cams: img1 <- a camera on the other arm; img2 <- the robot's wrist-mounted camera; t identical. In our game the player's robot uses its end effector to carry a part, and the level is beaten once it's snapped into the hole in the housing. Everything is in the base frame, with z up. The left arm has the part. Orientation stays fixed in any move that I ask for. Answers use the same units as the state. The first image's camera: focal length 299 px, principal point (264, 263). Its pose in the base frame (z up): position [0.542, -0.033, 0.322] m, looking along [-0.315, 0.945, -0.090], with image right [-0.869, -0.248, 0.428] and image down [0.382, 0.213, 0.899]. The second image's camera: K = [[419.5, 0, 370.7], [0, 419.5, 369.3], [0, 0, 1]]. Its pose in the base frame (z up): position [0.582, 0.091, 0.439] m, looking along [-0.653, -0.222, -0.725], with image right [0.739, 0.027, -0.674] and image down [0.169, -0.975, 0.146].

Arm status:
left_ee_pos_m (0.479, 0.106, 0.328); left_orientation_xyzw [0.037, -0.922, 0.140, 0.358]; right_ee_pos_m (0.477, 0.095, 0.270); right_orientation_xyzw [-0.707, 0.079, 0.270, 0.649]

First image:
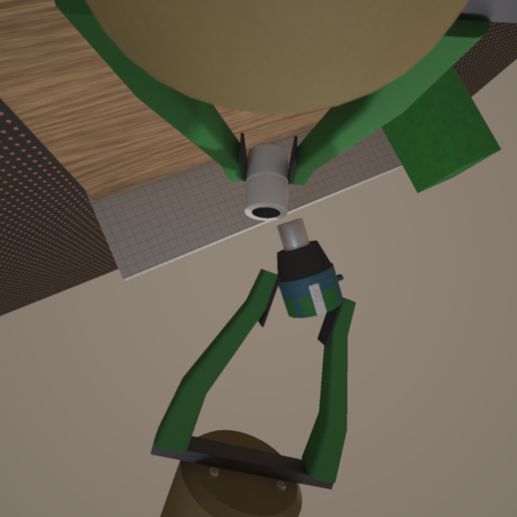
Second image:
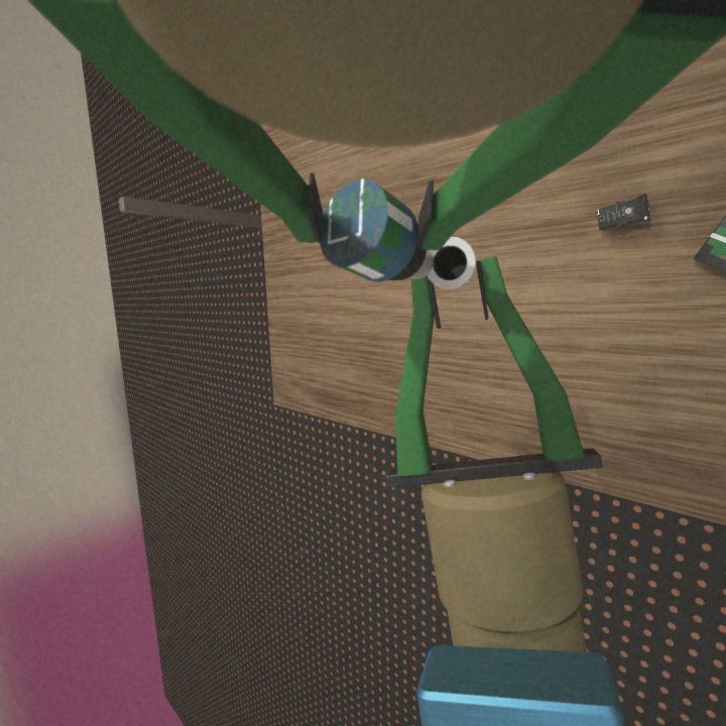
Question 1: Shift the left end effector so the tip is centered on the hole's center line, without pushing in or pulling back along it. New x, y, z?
(0.489, 0.107, 0.322)
